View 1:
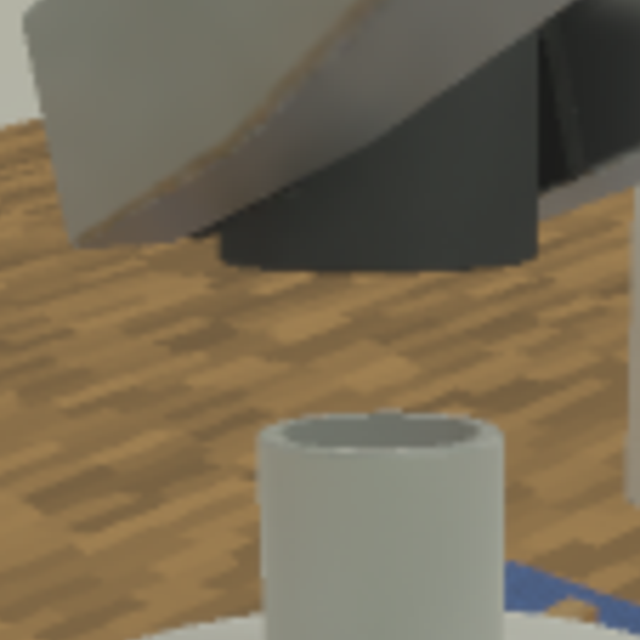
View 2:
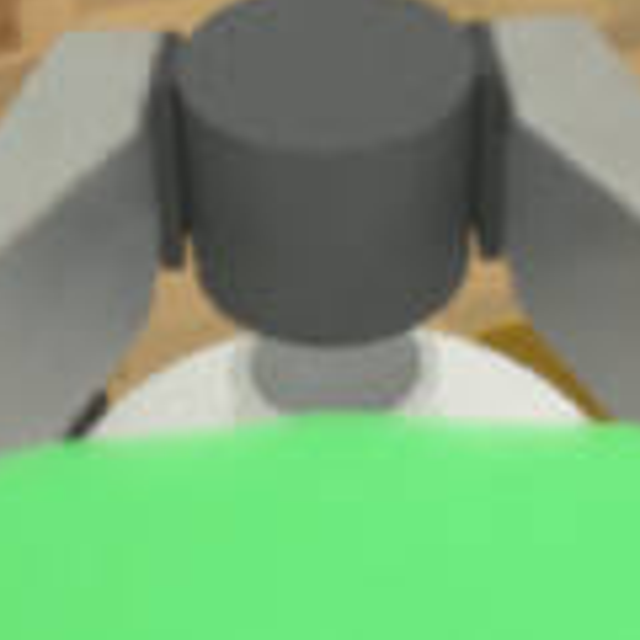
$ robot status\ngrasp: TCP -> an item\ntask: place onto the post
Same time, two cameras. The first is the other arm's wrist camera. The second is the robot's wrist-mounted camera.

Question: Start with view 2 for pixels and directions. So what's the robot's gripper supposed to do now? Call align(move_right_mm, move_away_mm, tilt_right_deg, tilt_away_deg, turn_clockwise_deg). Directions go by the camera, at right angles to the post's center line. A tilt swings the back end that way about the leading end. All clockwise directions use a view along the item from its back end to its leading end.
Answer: align(0.0, 0.0, 0, 0, 0)
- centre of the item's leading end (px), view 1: (377, 259)
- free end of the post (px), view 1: (380, 431)
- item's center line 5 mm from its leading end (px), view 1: (376, 192)
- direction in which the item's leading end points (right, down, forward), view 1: [0.01, 0.94, 0.35]
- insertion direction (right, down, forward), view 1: [0.01, 0.94, 0.35]
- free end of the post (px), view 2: (335, 362)
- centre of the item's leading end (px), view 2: (332, 255)
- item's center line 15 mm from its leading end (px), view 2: (327, 121)
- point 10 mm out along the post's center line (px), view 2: (333, 283)
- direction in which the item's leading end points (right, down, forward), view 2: [0.02, 0.80, 0.59]
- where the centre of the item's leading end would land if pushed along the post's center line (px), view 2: (335, 362)
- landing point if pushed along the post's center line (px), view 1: (380, 431)
